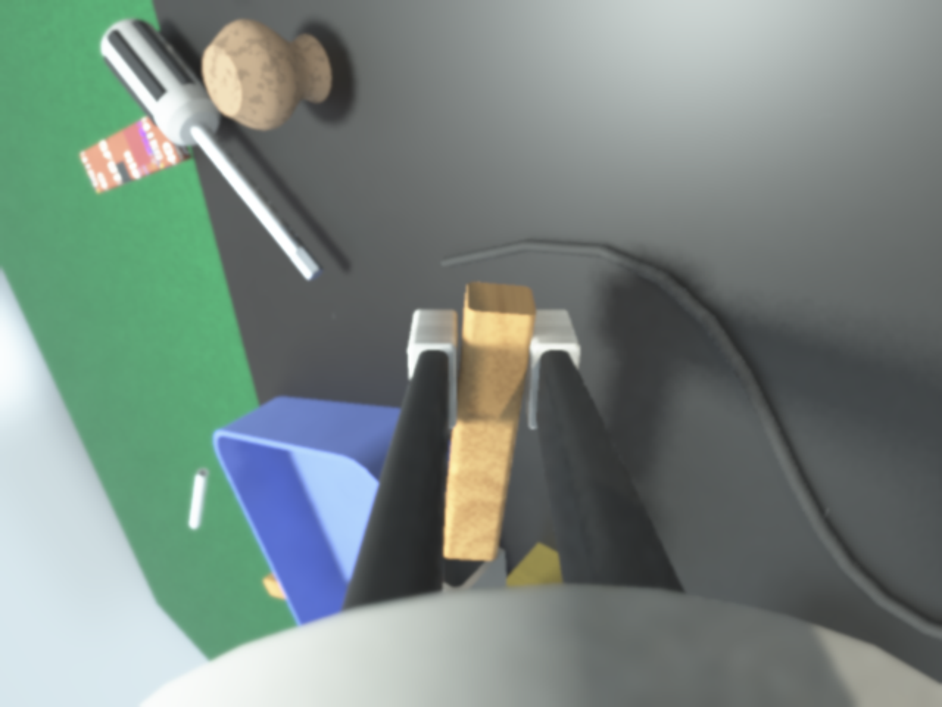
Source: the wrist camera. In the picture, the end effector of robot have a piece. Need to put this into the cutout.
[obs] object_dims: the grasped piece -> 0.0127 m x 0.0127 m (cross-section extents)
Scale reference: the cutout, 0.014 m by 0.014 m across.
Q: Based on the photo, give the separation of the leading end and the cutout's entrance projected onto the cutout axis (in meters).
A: 0.0025 m
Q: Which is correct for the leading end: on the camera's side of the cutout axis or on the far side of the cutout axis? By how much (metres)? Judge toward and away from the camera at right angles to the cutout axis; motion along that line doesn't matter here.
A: far side, 0.0031 m
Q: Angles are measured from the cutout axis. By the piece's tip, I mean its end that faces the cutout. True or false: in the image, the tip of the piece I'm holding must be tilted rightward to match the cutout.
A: True
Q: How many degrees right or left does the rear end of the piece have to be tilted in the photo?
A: 9° left.
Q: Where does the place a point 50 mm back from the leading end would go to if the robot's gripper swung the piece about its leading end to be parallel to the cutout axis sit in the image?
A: (452, 359)
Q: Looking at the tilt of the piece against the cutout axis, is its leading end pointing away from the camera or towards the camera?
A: away
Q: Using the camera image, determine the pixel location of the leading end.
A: (469, 537)
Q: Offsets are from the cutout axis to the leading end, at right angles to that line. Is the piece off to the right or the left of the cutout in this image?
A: The right
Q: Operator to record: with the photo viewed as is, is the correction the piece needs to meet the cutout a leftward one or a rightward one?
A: Leftward
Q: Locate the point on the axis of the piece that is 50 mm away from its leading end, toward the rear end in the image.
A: (492, 363)
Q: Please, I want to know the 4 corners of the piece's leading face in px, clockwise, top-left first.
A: (444, 516), (494, 519), (496, 560), (442, 557)
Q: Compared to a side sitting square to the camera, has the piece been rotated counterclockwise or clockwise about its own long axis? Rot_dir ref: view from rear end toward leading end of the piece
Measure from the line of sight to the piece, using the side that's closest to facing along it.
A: counterclockwise
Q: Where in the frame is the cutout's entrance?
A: (454, 557)
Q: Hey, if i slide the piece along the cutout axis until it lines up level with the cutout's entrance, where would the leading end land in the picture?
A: (470, 545)
